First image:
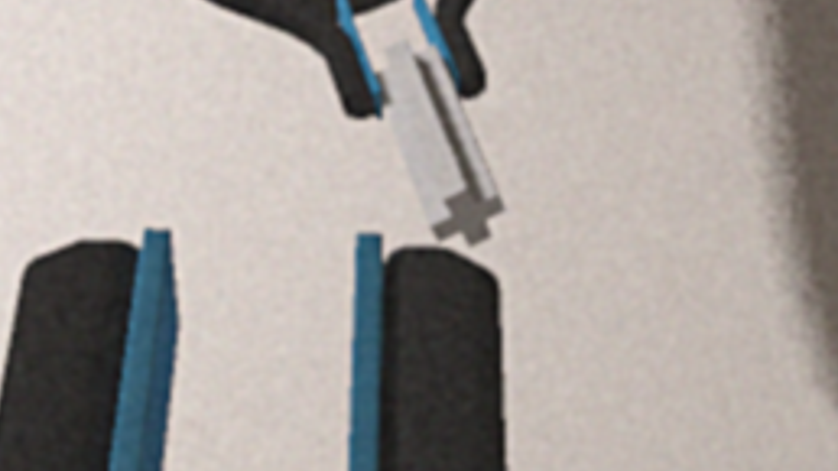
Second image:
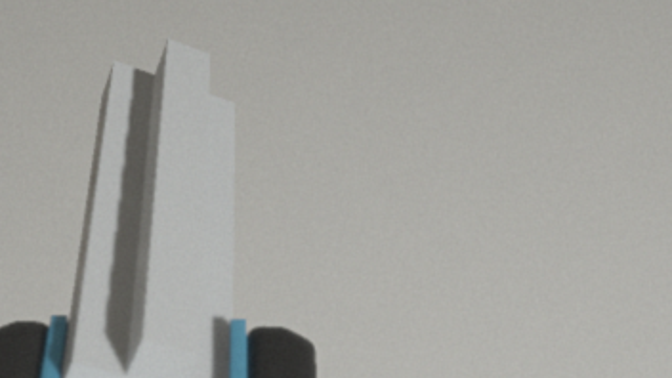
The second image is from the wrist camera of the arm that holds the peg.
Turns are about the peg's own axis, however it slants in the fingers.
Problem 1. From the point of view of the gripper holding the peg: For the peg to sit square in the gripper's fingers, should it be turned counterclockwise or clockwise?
Counterclockwise

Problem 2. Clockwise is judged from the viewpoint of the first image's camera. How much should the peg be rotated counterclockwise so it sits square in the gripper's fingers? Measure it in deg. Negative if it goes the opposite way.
-20

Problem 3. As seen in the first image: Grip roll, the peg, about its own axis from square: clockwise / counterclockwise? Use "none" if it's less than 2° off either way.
Counterclockwise
